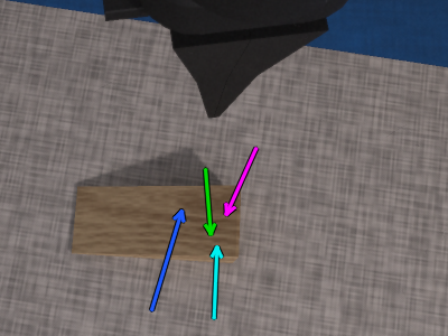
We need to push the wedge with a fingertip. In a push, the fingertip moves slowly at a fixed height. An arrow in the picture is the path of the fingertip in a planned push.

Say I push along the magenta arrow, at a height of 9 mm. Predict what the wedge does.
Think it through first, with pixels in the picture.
The push goes from [256, 148] to [226, 214].
In the picture, it goes mostly down.
The center of mass is at [177, 223].
The push's line passes right of the center of mass.
Pushing down, right of the center of mass, turns it clockwise.
Answer: It slides, and turns clockwise by about 15° (seen from above).
